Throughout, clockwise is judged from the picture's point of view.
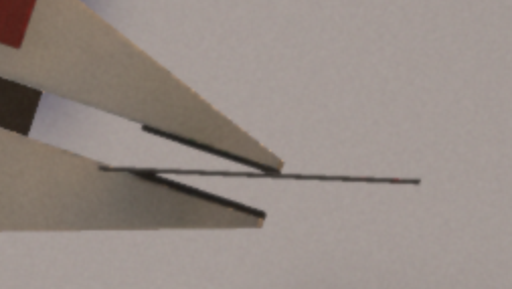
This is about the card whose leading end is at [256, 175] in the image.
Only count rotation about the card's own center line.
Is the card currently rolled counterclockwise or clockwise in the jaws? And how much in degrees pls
Counterclockwise, 16 degrees
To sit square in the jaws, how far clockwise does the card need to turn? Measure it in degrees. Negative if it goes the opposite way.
16
